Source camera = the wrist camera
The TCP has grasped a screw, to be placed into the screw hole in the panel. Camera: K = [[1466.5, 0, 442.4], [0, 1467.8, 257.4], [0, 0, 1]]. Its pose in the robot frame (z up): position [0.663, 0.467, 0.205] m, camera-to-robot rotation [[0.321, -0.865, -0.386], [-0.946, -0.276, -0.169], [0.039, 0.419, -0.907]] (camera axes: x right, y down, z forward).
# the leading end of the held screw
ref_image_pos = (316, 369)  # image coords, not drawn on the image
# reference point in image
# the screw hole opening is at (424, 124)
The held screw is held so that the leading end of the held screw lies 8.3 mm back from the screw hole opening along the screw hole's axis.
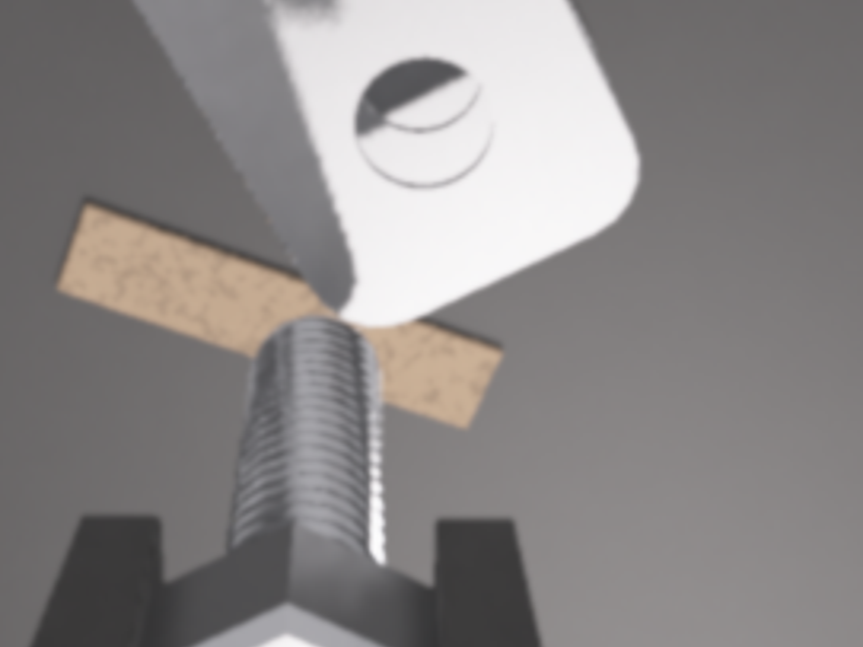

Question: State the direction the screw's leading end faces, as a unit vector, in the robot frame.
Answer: [0.00, 0.00, -1.00]
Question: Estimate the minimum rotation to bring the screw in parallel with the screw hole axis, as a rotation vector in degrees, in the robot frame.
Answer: [0, 0, 0]
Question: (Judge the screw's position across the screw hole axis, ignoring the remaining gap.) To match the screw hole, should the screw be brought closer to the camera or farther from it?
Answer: Closer
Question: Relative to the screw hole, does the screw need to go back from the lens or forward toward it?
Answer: Forward toward the lens, 29.0 mm.
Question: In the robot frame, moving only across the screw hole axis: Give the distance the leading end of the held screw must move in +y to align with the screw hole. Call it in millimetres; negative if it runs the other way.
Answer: -3.7
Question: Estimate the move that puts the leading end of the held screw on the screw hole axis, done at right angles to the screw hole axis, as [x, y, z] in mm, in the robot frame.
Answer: [31.4, -3.7, 0.0]
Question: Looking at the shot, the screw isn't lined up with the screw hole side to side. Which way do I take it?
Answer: Right
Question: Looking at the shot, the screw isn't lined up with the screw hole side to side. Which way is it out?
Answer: Left
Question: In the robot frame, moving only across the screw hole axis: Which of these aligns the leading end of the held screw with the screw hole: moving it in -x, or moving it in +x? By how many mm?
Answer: 31.4 mm +x
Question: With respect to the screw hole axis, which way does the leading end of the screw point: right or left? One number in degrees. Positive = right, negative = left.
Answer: -0.2
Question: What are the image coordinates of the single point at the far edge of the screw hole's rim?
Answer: (422, 189)
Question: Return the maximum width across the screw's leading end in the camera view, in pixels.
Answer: 118
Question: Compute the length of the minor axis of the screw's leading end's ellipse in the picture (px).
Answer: 103
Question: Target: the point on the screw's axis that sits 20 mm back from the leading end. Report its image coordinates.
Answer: (310, 457)
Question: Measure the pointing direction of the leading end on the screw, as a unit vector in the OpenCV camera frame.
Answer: [-0.04, -0.42, 0.91]
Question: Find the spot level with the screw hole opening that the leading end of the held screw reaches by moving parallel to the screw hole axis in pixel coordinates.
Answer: (319, 337)
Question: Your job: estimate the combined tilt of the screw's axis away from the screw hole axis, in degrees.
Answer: 0.2
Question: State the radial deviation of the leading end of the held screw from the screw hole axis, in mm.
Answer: 31.6
